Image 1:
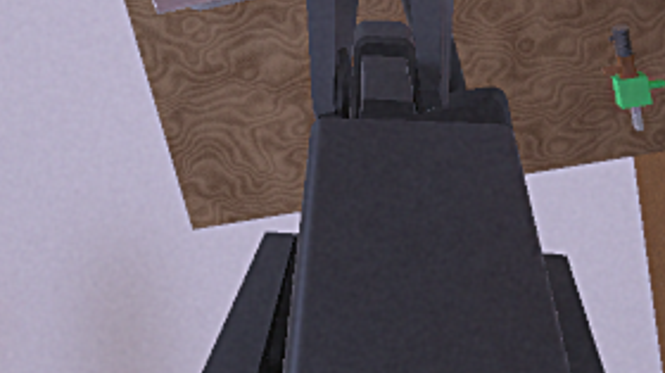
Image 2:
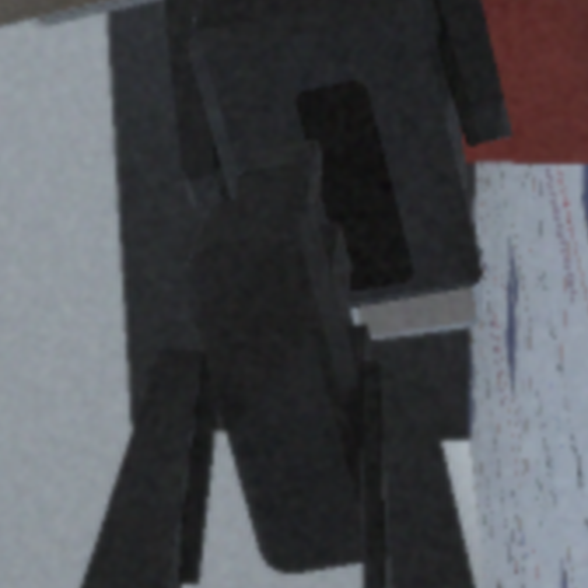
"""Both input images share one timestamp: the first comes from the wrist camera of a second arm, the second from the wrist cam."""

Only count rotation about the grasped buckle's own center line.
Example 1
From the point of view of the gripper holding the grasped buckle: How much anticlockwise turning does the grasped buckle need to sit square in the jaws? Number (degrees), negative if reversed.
-17

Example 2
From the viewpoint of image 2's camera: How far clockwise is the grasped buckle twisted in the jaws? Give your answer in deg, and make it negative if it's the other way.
-17

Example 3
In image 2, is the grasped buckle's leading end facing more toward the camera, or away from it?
away

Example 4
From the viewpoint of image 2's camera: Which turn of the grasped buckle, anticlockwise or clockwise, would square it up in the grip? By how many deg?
17° clockwise

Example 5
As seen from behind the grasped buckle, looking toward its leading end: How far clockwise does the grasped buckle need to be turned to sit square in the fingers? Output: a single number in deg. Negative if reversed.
17
